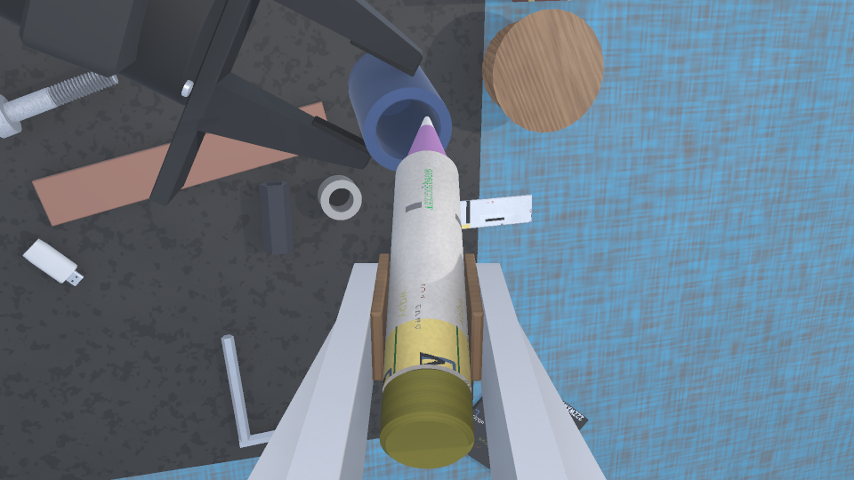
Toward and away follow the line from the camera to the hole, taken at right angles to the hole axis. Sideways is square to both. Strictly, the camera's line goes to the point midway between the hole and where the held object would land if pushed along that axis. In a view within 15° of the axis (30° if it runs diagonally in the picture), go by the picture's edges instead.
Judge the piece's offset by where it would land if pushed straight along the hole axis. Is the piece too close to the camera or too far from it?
Too close
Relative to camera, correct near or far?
Far
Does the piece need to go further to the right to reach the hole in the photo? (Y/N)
N
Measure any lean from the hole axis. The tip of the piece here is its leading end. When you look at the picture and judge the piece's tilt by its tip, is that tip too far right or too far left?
The tip is too far right.
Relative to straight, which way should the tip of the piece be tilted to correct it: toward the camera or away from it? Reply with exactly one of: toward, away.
away
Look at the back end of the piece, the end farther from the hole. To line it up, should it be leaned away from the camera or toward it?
Toward it
